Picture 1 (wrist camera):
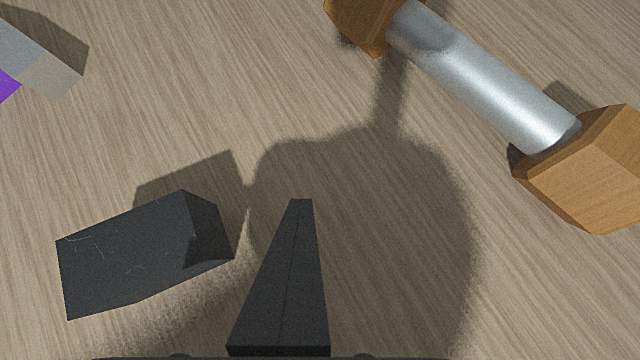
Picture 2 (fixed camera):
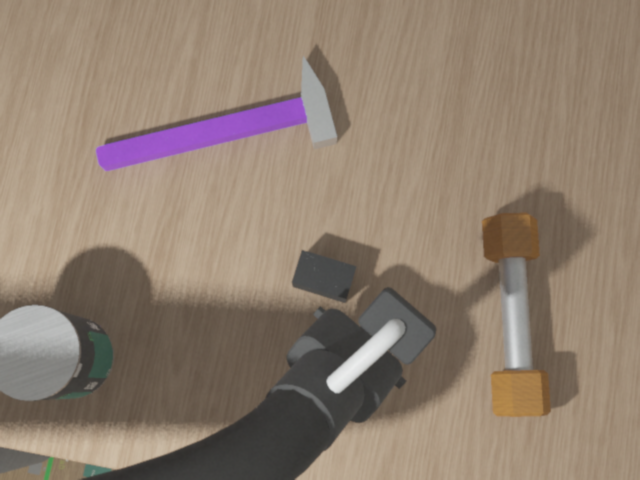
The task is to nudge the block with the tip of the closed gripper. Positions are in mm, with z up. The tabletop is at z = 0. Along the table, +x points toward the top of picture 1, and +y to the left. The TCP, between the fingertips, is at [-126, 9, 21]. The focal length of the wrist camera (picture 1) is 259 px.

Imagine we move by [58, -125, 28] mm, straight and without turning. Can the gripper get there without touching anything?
Yes

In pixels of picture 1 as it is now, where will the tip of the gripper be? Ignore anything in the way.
[604, 52]

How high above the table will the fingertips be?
49 mm

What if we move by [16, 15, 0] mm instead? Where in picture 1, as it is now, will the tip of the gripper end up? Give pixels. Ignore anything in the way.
[271, 171]

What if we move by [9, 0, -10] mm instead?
[303, 190]

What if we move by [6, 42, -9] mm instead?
[220, 196]

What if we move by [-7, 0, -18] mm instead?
[304, 225]

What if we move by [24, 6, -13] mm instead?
[293, 164]

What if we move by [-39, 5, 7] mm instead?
[286, 299]
